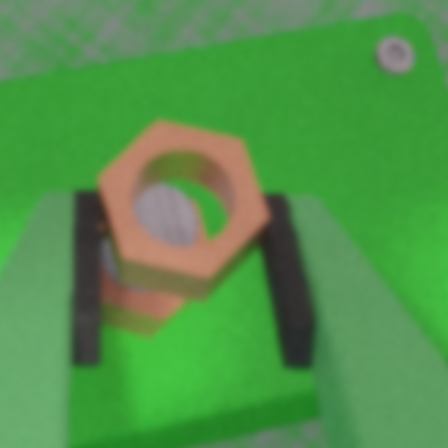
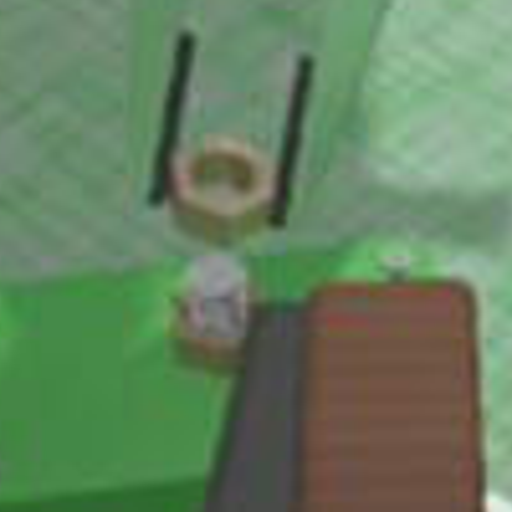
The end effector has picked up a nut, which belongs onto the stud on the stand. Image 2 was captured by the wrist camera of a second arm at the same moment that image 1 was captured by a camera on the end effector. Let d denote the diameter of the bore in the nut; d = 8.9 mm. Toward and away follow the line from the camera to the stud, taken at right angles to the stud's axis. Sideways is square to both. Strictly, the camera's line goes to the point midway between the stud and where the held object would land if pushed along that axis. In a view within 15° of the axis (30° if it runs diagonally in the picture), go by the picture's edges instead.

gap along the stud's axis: 8.7 mm

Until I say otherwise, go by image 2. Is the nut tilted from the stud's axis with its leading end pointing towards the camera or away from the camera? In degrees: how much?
away, 2 degrees
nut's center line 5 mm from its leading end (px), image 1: [182, 205]
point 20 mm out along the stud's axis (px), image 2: [213, 171]
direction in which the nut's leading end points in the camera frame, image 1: [-0.03, 0.37, 0.93]
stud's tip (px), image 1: [158, 220]
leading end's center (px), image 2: [217, 208]
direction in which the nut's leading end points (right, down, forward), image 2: [-0.17, 0.70, 0.69]
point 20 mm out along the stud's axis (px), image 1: [202, 135]
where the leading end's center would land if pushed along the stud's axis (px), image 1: [160, 260]
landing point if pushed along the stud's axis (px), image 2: [218, 251]
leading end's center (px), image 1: [178, 227]

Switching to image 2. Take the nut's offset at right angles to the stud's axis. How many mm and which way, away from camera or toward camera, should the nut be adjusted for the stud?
3.8 mm toward the camera.

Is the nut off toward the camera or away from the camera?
away from the camera

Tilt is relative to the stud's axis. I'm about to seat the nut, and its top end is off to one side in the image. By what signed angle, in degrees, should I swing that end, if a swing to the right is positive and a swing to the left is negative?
-8°

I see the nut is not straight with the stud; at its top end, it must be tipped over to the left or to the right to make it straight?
It must be tipped to the left.
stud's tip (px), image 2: [216, 272]
